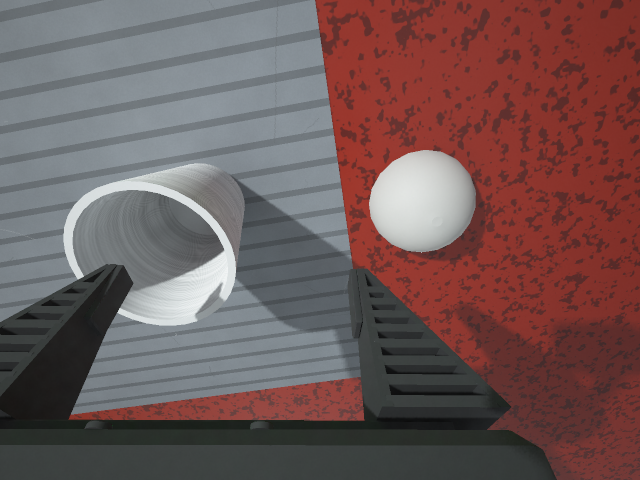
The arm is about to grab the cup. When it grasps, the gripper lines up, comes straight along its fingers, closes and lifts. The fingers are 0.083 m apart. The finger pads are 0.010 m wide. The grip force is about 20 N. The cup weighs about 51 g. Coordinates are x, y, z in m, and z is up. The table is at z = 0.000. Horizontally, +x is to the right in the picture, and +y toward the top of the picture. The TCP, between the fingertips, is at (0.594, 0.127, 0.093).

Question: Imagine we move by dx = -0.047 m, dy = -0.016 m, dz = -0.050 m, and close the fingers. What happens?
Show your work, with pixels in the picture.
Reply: Open fingertips: (98, 248) and (252, 251)
Their height above the table: 0.043 m
Way in: clear.
The fingers overlap it by 0.035 m from their tips.
Width at the pads: 0.061 m
Once gripped, the pads press on it about 20° from head-on.
Weight: about 51 g
Center of mass: (185, 224)
The pads can hold that.
Answer: It's held firmly, and lifts cleanly.

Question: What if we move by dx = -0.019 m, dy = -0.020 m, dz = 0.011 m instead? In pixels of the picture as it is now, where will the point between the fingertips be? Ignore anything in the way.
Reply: (190, 335)

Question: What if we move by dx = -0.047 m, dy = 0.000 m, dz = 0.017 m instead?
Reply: (88, 304)

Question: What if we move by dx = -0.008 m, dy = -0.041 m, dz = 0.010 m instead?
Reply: (227, 371)

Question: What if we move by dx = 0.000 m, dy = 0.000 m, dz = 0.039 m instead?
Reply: (210, 353)

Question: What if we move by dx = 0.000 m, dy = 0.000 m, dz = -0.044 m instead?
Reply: (258, 228)

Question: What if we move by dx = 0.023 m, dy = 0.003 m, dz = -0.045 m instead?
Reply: (303, 220)

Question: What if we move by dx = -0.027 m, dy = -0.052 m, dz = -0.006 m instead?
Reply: (197, 362)
